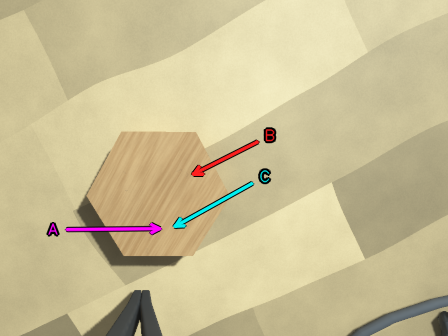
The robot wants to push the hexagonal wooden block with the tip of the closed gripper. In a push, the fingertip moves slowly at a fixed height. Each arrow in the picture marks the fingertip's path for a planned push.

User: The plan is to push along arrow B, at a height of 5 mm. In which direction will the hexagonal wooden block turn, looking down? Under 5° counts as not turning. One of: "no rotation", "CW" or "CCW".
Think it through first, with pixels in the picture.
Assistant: The push goes from [257, 141] to [193, 174].
In the picture, it goes mostly left.
The center of mass is at [158, 195].
The push's line passes through the center of mass.
Pushing left, through the center of mass, slides it with almost no turn.
Answer: no rotation
